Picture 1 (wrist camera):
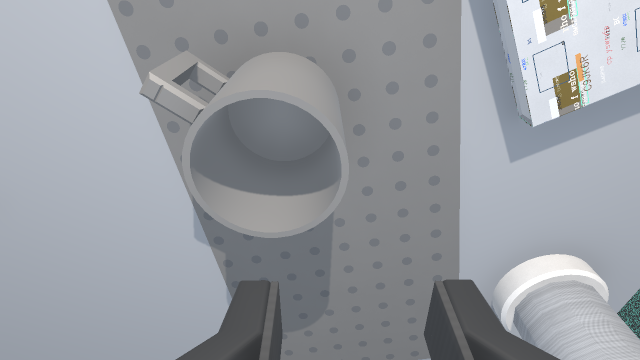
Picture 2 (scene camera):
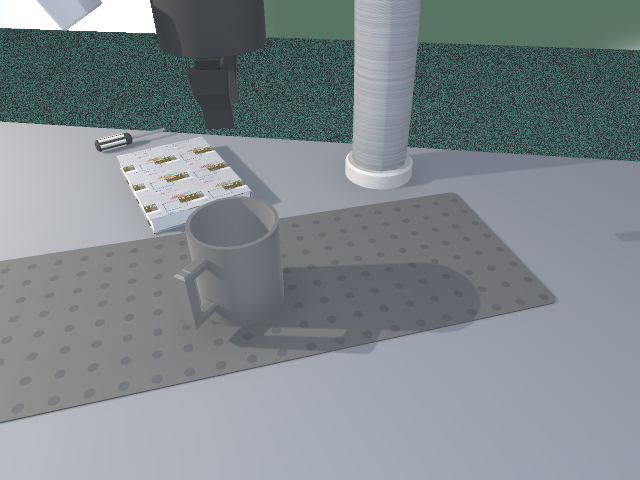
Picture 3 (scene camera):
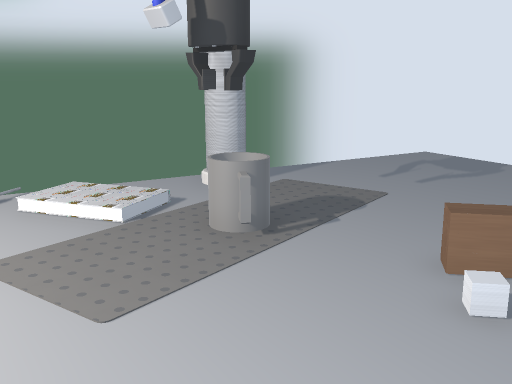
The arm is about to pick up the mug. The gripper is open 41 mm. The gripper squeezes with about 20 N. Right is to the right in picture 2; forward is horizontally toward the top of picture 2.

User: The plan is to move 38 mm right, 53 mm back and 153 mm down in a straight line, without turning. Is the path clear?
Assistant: No
